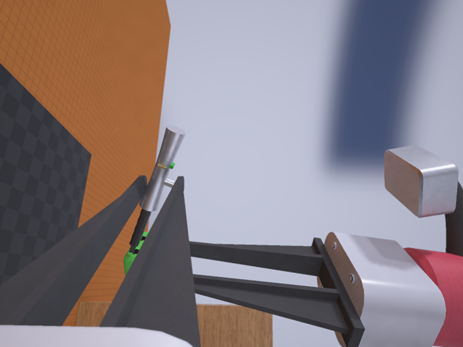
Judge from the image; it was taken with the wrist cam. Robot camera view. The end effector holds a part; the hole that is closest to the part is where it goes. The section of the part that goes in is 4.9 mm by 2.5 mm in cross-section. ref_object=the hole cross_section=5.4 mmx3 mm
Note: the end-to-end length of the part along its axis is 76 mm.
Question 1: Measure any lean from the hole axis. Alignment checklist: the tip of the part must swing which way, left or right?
right

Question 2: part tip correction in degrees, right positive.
20

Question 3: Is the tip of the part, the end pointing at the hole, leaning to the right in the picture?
No

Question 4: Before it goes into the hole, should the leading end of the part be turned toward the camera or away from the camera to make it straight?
toward

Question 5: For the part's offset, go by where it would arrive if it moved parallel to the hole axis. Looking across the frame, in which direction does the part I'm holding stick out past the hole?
To the left.

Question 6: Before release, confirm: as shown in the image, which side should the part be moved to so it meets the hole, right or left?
Right

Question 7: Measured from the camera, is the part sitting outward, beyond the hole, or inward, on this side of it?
Inward
